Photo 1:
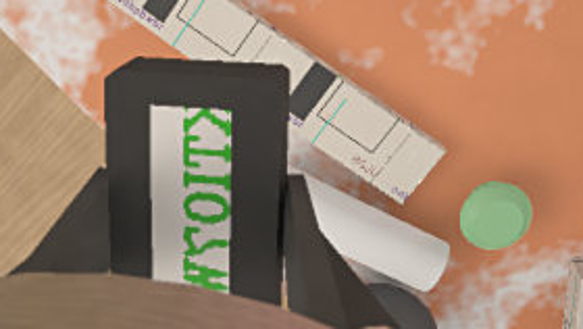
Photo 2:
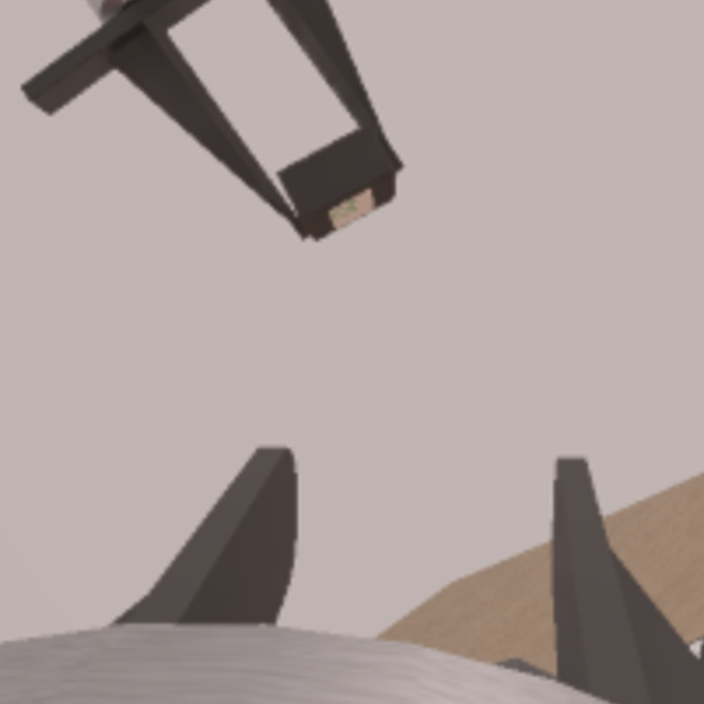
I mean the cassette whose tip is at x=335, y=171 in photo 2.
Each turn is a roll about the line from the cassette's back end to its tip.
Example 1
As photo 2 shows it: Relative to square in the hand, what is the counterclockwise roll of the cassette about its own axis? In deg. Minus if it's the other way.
-7.6
